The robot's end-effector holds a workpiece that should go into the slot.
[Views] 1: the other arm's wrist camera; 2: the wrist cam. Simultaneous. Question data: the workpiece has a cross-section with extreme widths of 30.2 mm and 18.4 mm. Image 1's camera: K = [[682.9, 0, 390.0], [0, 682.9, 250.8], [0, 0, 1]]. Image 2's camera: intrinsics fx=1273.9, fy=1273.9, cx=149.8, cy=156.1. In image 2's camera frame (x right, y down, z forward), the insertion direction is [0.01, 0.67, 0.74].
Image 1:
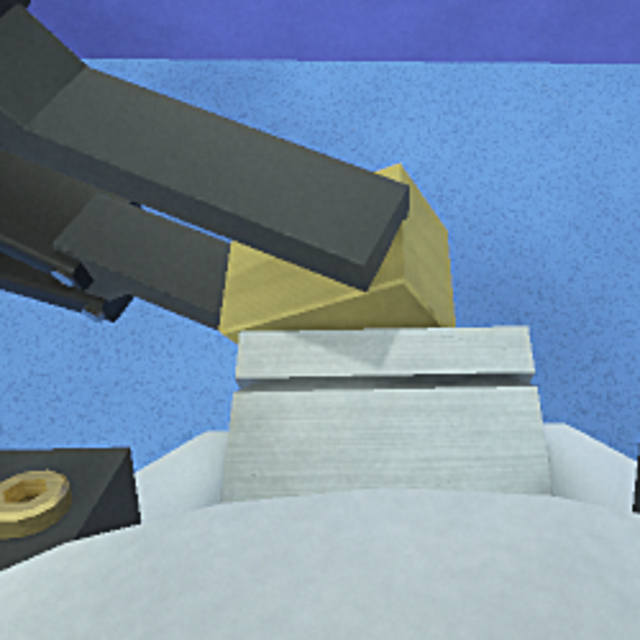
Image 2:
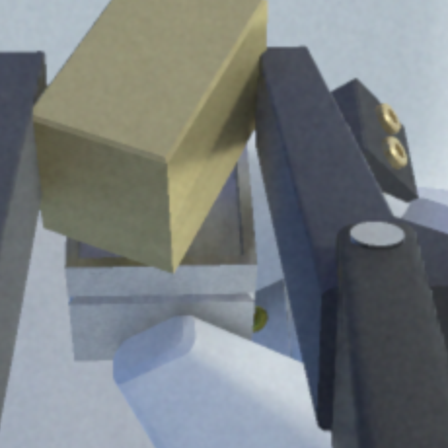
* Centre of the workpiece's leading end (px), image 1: [339, 337]
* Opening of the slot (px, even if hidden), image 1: [385, 370]
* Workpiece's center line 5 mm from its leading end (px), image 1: [340, 308]
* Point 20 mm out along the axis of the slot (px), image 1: [382, 254]
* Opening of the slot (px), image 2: [158, 160]
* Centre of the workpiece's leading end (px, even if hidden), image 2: [158, 170]
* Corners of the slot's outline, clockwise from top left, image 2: [83, 78], [230, 75], [244, 255], [77, 258]
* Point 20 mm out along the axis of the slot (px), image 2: [157, 57]
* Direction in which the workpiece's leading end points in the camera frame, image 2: [0.05, 0.67, 0.74]
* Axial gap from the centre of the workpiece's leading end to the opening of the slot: 5.5 mm
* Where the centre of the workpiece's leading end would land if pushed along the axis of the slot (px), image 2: [158, 197]
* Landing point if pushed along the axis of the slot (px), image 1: [338, 371]

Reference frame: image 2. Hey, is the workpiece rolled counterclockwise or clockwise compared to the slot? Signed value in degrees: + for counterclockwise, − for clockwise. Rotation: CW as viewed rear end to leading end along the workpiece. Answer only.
-26

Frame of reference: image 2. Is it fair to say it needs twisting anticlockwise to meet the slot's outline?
Yes

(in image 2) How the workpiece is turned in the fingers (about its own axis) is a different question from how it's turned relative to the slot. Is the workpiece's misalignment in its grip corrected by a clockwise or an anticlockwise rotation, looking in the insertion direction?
Anticlockwise

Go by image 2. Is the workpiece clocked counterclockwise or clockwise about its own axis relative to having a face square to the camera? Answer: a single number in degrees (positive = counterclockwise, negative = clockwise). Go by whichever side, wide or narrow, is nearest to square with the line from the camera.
-28

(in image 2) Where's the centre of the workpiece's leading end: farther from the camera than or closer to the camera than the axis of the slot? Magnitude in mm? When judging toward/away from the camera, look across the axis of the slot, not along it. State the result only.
Closer, 6.7 mm

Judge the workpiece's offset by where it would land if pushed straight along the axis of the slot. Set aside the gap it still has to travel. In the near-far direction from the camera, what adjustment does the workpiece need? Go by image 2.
Move it farther from the camera.
